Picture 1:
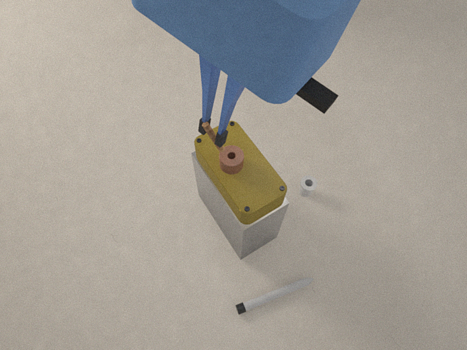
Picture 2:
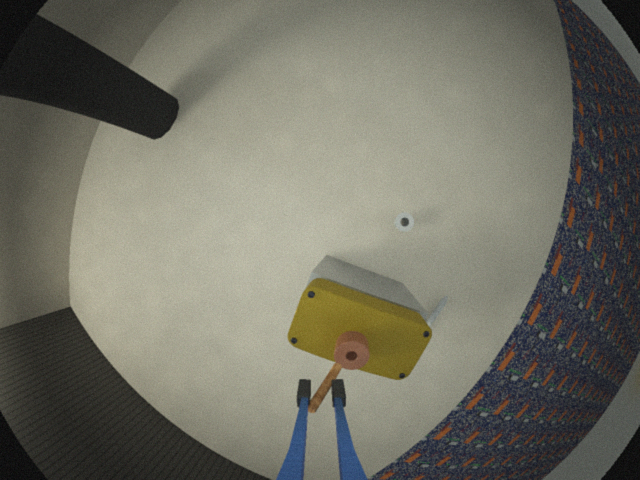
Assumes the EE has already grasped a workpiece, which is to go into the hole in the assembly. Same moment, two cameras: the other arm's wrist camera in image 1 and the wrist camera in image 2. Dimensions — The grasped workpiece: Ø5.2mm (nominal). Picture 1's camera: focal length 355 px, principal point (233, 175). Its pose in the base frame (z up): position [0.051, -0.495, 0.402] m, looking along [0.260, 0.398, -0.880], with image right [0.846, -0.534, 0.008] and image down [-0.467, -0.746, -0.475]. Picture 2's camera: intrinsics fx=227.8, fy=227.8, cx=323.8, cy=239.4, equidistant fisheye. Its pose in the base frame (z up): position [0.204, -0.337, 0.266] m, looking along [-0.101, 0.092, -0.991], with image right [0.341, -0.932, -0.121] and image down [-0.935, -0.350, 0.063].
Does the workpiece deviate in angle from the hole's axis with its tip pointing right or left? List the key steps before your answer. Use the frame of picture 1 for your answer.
Tip at (221, 149)
30 mm back along its center line: (207, 127)
If it were straight, that would be at (221, 128)
The difference has a component of 13.8 px left
At about 1.34 px/mm, that's 13.8 / 1.34 = 10.3 mm
Its back end leans asin(10.3 / 30) = 20° that way, so its tip points right
So: right
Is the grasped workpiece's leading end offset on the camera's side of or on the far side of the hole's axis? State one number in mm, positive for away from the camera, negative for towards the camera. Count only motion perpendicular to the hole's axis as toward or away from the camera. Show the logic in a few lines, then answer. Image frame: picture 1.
Picture 1: tip at (221, 149), hole at (231, 155)
Picture 2: tip at (338, 365), hole at (351, 356)
Let g be the gap along the axis, d the offset away from picture 1's camera, and s the offset to the right in picture 1
s ≈ -7.9 mm
In picture 1 it looks 4.6 mm out along the axis: 0.52 g + 0.85 d + 0.02 s = 4.6
In picture 2 it looks 5.7 mm out along the axis: 0.54 g - 0.67 d - 0.51 s = 5.7
Solving: g = 5.7 mm, d = 2.1 mm
So: 2.1
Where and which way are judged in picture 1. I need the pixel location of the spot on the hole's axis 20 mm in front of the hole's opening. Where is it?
(231, 142)
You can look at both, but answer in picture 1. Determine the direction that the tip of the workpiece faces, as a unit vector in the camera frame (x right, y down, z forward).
[0.34, 0.49, 0.80]
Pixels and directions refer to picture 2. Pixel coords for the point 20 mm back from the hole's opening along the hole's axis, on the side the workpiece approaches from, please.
(351, 376)
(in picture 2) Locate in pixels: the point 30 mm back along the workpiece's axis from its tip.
(314, 404)
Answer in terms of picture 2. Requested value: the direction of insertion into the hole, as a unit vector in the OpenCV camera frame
[0.12, -0.06, 0.99]
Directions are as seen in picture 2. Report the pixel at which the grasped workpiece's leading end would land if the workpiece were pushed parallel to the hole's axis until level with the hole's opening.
(338, 360)
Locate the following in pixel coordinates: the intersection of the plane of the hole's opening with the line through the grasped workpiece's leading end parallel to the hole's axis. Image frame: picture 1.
(222, 153)
